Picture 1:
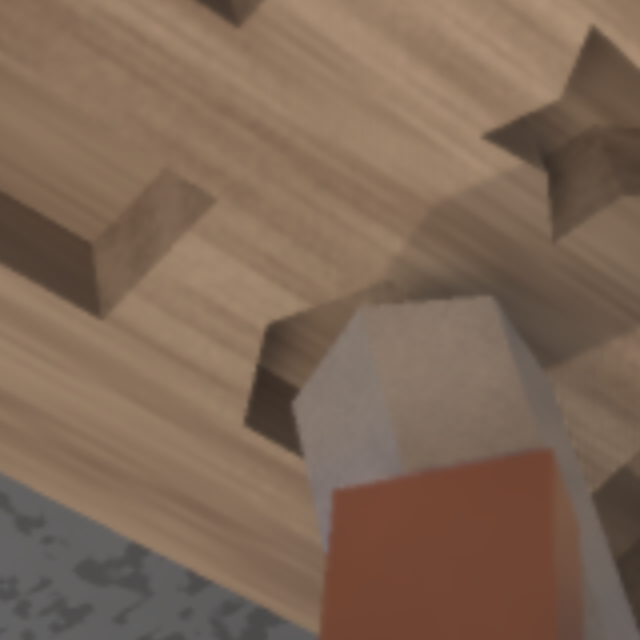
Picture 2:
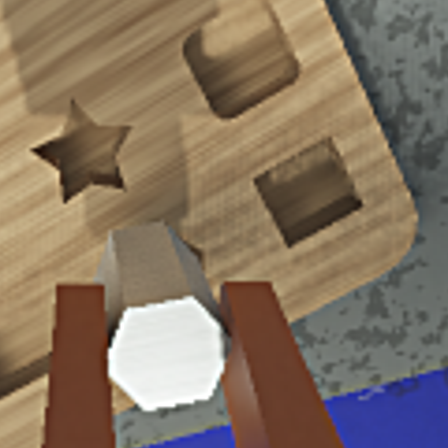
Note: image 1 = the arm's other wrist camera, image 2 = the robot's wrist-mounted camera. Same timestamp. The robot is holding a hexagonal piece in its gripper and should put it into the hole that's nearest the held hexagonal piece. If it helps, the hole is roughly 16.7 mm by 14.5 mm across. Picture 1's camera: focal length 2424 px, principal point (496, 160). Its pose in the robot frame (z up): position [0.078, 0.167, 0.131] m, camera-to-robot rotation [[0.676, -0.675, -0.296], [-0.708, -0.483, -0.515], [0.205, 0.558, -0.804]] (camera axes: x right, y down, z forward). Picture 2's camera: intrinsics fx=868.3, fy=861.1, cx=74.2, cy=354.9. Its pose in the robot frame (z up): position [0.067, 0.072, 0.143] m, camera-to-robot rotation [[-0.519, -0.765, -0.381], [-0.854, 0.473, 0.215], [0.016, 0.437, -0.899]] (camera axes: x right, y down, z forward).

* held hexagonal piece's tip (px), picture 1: (422, 390)
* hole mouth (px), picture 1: (363, 381)
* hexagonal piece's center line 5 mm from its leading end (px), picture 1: (437, 443)
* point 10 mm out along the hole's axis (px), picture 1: (388, 483)
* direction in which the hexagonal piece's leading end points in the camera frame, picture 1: [-0.21, -0.56, 0.80]
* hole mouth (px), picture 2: (159, 276)
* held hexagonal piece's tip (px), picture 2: (145, 268)
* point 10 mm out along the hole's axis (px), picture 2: (165, 299)
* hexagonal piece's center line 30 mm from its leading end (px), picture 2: (167, 350)
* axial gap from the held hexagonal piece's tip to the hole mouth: 6 mm
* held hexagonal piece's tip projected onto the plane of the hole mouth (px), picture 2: (142, 255)
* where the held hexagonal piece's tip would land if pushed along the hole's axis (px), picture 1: (404, 330)
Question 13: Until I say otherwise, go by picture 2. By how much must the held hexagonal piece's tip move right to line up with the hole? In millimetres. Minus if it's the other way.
+2
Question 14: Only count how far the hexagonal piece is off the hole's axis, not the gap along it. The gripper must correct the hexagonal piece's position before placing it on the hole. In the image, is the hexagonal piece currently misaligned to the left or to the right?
To the left
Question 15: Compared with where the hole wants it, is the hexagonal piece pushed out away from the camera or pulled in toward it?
Pulled in
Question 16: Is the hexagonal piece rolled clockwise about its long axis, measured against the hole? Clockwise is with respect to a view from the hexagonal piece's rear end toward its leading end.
yes
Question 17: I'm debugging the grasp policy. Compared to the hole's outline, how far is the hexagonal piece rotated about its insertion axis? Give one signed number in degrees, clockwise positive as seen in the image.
19°
